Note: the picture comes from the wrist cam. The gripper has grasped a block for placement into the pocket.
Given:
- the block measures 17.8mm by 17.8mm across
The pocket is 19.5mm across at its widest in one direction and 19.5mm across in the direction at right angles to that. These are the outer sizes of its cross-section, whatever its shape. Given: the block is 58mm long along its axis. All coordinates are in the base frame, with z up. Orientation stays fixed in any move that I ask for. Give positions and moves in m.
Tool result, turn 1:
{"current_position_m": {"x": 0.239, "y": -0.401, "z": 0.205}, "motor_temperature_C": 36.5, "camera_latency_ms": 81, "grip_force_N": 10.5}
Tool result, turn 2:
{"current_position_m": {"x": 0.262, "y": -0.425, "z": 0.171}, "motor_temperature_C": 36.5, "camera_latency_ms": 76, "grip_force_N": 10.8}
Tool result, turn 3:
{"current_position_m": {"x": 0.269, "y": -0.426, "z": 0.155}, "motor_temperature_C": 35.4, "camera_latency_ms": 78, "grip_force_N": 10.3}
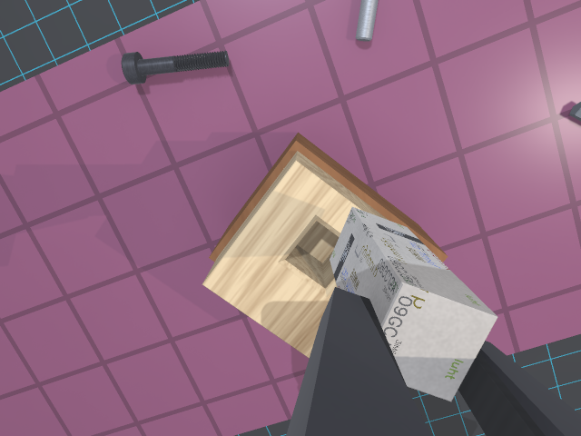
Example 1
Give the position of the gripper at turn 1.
{"x": 0.239, "y": -0.401, "z": 0.205}
